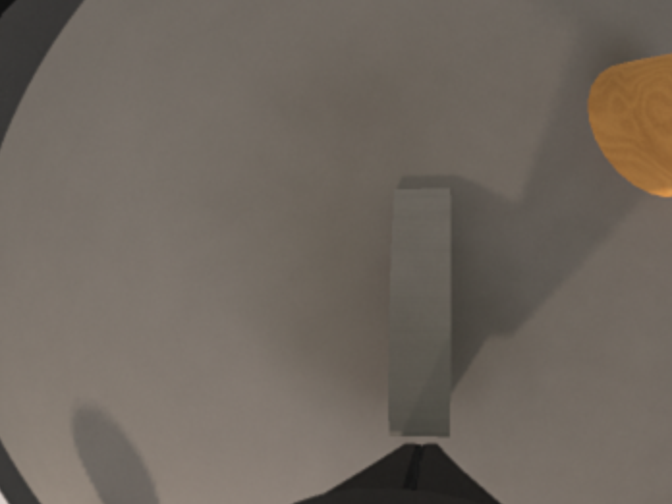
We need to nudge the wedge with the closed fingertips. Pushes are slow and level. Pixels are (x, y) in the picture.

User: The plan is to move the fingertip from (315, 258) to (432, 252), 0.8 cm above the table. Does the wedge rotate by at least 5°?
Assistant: Yes.

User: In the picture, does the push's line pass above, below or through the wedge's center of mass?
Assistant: Above it

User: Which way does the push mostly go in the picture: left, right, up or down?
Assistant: right
